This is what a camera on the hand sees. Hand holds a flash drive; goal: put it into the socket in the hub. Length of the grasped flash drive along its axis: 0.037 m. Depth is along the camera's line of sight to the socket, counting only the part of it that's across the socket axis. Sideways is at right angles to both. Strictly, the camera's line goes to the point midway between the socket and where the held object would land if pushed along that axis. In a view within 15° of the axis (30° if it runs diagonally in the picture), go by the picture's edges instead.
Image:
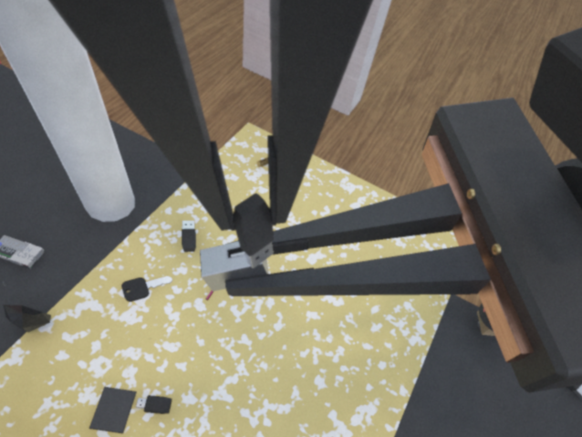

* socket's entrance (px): (240, 251)
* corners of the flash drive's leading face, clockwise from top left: (247, 262), (267, 247), (273, 254), (253, 268)
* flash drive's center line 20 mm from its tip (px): (255, 231)
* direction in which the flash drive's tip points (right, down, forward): [0.03, 0.42, 0.91]
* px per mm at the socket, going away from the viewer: 1.7
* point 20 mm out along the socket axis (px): (226, 226)
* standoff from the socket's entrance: 0.0029 m
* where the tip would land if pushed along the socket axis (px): (261, 261)
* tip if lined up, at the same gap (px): (238, 248)
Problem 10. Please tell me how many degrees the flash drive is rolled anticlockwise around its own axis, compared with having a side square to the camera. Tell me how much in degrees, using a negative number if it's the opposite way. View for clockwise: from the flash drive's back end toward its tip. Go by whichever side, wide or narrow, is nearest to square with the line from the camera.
28
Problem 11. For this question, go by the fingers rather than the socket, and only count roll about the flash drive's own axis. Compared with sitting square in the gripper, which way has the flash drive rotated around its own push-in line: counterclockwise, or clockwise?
It has rotated counterclockwise, by 31 degrees.
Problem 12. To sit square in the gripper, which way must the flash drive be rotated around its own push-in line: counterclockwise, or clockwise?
It must be rotated clockwise, by 31 degrees.
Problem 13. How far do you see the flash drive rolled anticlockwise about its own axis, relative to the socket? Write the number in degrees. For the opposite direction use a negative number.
31
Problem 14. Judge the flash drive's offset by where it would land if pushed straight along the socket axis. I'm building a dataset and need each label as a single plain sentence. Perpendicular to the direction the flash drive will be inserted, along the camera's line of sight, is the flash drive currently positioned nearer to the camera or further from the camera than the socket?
It is positioned nearer to the camera.
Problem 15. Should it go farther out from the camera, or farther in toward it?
Farther out from the camera, 10.7 mm.
